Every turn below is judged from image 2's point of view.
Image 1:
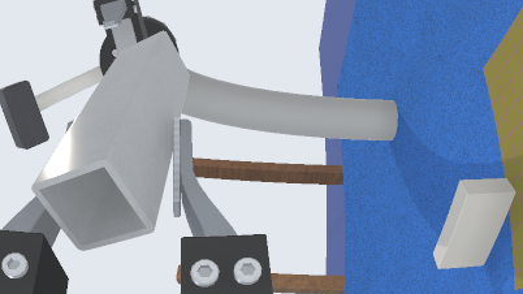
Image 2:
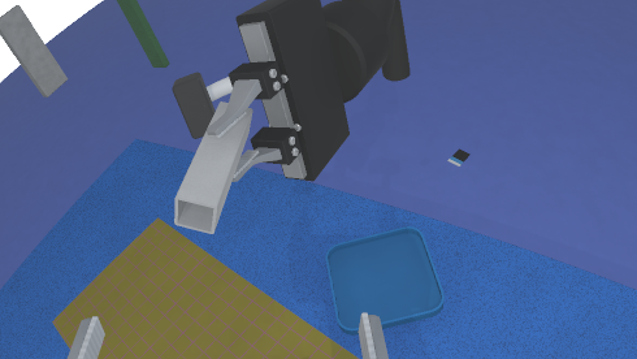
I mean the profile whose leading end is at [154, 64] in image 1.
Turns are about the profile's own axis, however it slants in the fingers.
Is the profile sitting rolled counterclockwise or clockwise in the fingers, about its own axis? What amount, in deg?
26° clockwise
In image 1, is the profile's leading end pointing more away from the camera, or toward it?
away
